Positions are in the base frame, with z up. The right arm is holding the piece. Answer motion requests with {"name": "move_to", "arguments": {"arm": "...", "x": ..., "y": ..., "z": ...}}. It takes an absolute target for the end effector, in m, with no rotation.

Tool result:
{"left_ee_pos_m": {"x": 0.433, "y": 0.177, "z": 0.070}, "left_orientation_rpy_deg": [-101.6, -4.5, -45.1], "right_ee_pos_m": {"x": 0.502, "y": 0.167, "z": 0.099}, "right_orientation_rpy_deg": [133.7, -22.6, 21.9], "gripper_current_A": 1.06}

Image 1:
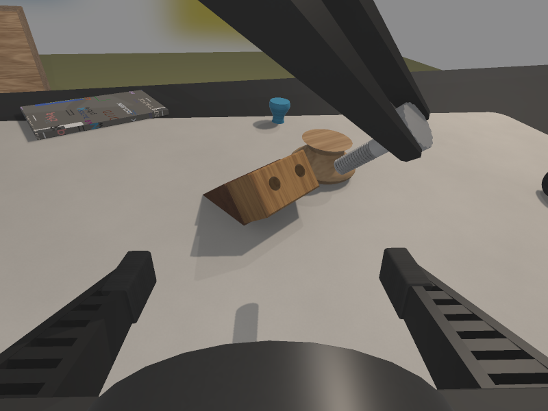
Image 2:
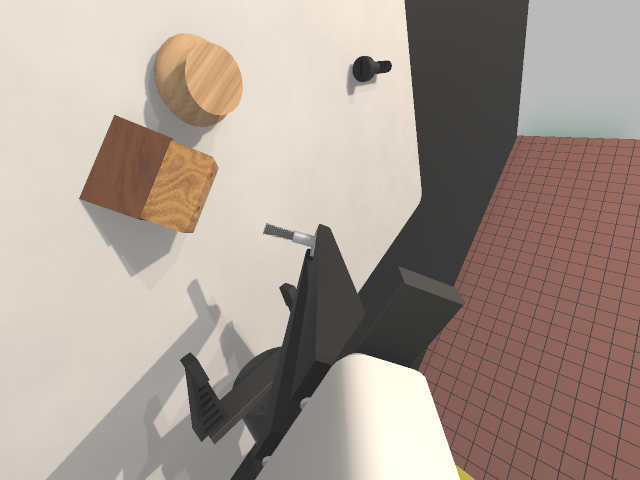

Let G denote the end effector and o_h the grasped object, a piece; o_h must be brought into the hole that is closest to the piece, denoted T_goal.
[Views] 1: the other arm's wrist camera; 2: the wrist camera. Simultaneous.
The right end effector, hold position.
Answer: {"name": "move_to", "arguments": {"arm": "right", "x": 0.502, "y": 0.167, "z": 0.099}}
